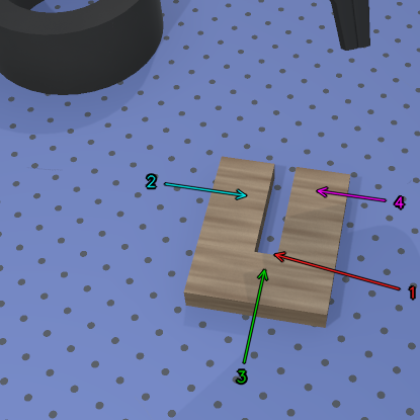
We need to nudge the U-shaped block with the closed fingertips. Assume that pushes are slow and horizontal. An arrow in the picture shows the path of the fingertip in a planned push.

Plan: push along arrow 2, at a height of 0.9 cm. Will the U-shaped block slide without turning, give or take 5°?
No
